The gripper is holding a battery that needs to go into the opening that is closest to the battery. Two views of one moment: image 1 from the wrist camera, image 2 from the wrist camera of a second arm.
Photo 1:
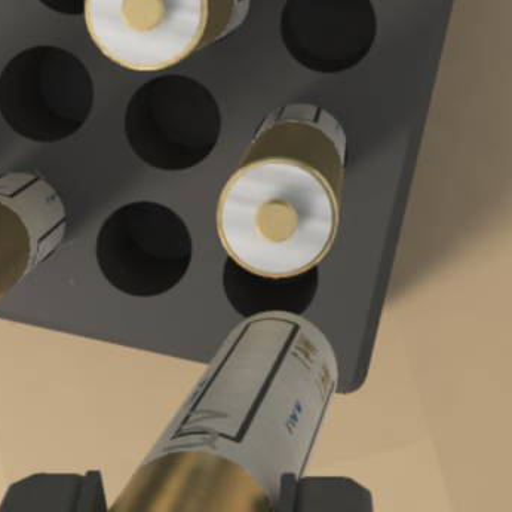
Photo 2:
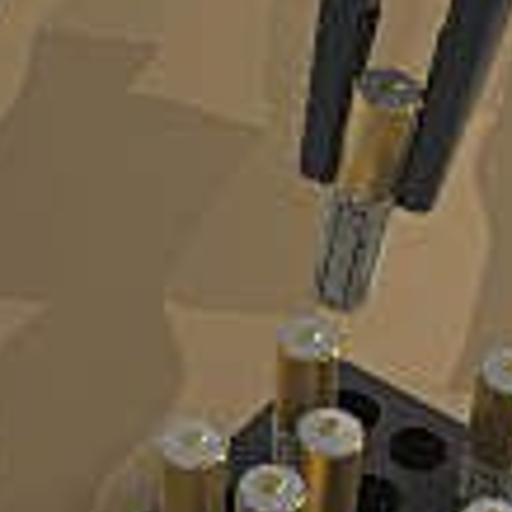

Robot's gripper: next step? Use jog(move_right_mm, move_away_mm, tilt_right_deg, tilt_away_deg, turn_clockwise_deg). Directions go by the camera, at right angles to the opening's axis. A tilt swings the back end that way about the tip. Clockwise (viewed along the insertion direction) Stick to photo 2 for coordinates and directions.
jog(3.6, -0.1, -6, 3, 0)
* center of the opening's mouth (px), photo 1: x=270, y=277
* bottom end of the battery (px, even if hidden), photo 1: x=278, y=369
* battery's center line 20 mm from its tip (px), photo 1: x=218, y=488
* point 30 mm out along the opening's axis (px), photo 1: x=237, y=390
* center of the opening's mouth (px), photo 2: x=349, y=411
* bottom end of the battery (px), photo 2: x=340, y=293
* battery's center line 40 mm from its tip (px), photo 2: x=384, y=108
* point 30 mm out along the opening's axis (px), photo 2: x=361, y=288
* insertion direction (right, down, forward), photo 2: [-0.07, 0.72, 0.69]
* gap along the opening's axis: 0.0284 m
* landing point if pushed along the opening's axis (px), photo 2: x=330, y=409
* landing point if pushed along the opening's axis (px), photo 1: x=299, y=268
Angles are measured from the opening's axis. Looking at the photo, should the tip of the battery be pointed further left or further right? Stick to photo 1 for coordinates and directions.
It should be pointed further left.
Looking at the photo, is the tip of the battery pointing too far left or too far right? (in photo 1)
It's pointing too far right.
